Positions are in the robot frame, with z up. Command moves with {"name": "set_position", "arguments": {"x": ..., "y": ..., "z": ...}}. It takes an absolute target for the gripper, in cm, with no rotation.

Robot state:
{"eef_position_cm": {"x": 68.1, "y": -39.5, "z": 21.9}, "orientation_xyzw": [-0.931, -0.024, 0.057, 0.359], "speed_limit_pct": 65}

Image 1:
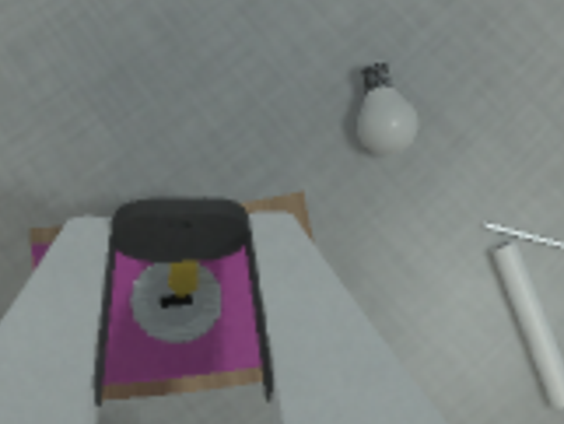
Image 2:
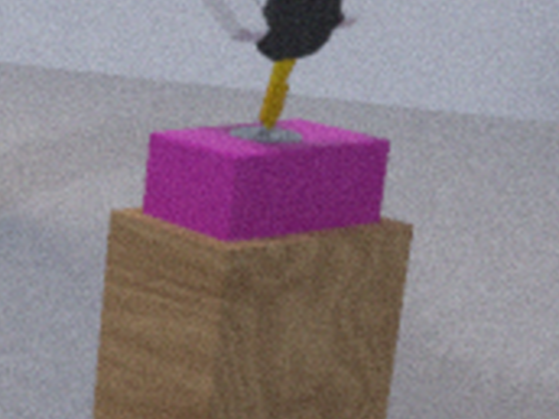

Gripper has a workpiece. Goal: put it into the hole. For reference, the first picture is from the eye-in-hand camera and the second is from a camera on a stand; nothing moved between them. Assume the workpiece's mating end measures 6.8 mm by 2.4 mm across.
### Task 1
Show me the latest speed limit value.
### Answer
65%
